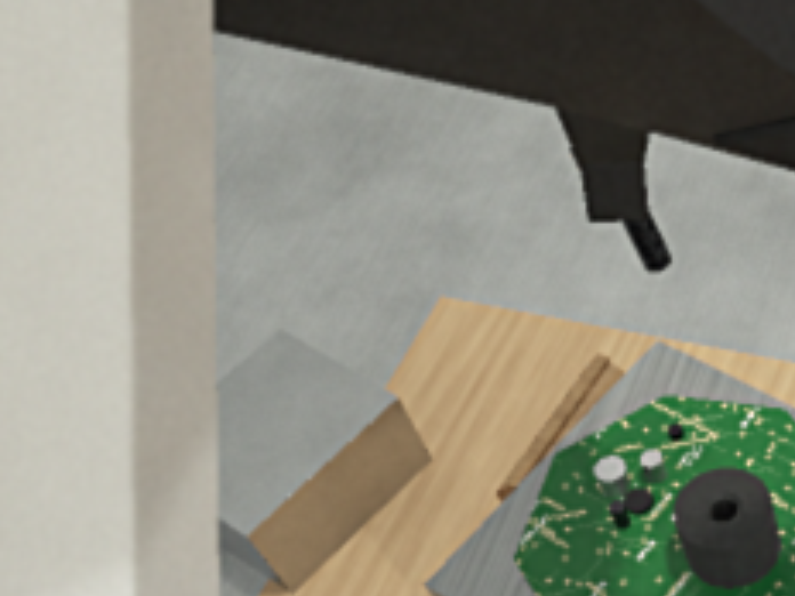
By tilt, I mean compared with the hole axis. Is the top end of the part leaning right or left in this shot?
Left.
